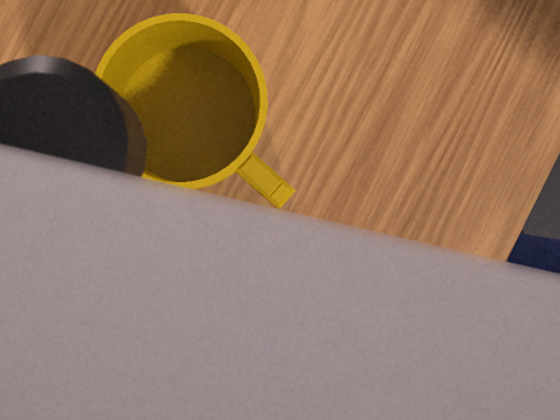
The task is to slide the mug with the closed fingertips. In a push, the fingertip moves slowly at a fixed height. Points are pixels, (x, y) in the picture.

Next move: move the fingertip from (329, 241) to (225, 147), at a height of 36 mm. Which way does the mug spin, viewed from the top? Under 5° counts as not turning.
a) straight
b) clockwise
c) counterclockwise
a
